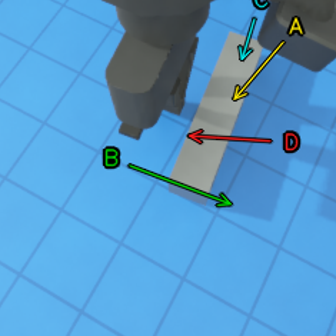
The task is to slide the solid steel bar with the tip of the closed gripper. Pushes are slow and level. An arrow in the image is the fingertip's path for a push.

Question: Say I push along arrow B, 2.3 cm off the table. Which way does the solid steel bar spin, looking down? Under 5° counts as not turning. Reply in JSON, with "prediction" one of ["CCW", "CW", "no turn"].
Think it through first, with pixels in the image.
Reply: The push goes from [129, 165] to [230, 203].
In the image, it goes mostly right.
The center of mass is at [218, 114]. Projected to the push's height, it's at [219, 109].
The push's line passes below the center of mass.
Pushing right, below the center of mass, turns it counterclockwise.
Answer: {"prediction": "CCW"}
